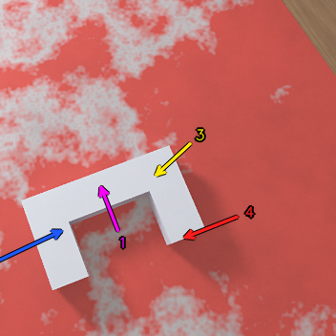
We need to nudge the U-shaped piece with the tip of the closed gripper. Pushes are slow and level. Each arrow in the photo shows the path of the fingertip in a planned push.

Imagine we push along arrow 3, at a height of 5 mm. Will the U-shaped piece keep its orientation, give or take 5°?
Yes
